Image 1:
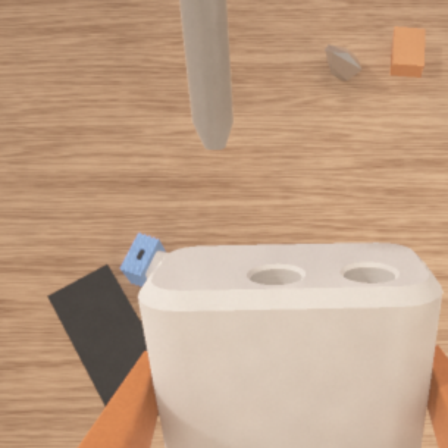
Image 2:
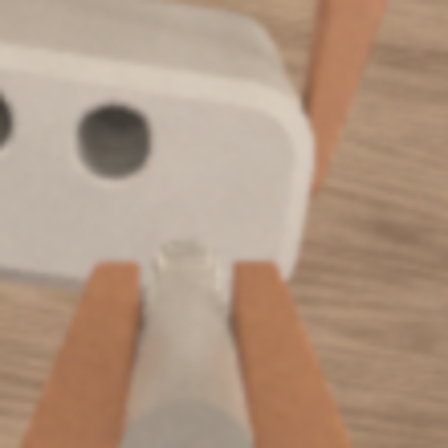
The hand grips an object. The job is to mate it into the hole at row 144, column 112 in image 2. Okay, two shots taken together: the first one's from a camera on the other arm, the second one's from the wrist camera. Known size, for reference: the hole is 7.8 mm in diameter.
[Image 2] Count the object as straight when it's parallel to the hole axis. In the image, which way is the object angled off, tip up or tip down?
Tip down

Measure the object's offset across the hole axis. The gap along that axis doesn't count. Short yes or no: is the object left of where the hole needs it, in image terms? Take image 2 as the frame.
No

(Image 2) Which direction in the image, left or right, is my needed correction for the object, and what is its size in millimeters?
Left, 7.3 mm

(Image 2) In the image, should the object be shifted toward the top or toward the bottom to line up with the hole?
Toward the top

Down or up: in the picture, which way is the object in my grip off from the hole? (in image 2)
down
